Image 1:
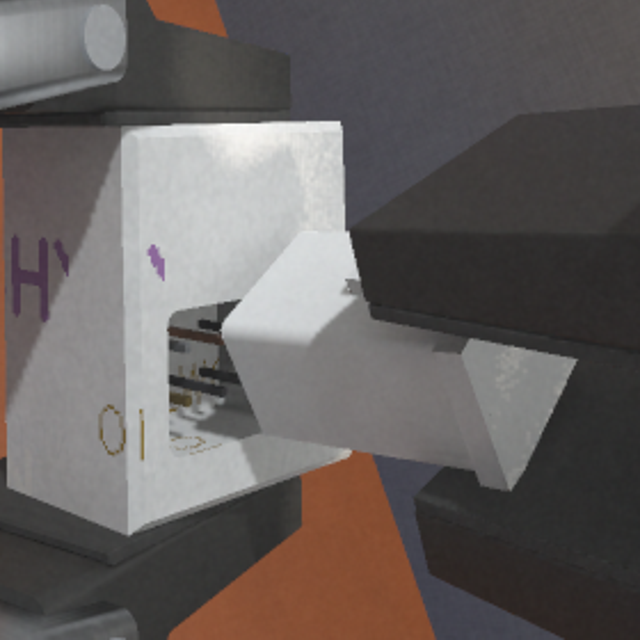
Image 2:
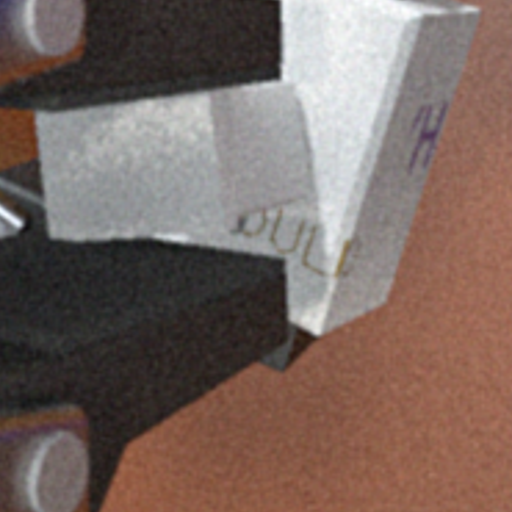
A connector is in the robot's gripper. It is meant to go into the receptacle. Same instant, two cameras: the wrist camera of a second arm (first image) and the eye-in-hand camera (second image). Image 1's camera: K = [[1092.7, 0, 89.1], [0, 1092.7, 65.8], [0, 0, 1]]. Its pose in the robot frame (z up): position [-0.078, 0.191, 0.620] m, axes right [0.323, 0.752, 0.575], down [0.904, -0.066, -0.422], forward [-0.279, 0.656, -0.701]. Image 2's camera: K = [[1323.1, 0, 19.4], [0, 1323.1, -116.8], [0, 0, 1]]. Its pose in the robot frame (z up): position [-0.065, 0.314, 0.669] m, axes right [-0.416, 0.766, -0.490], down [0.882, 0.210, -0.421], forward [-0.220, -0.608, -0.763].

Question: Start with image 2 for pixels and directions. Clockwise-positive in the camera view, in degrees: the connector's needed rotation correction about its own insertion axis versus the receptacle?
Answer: 28°

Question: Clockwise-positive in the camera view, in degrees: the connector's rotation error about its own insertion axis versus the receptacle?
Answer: -28°

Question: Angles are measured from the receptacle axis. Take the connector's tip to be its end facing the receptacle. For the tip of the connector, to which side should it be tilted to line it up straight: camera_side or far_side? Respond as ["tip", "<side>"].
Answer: ["tip", "camera_side"]

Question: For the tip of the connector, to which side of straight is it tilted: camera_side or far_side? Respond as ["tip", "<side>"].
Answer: ["tip", "far_side"]

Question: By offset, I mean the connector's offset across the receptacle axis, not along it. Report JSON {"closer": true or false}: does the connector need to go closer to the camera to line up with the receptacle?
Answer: {"closer": false}

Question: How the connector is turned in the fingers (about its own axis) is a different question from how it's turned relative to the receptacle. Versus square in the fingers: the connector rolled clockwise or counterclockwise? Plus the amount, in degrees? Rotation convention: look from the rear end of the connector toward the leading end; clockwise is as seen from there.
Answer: 9° counterclockwise
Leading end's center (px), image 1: (283, 329)
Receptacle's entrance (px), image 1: (232, 371)
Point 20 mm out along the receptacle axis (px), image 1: (457, 419)
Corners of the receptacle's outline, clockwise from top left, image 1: (167, 312), (287, 290), (290, 423), (170, 460)
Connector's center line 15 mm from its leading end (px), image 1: (455, 344)
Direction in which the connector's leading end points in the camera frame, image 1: [-0.71, 0.10, 0.70]
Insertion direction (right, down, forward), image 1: [-0.65, 0.05, 0.75]
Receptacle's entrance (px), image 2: (193, 150)
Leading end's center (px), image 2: (230, 142)
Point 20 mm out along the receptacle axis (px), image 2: (71, 175)
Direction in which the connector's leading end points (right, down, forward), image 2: [0.54, 0.08, 0.84]
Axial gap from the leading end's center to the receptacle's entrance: 1.9 mm
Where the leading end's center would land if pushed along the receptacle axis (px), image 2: (240, 140)
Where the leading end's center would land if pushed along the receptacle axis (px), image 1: (265, 326)
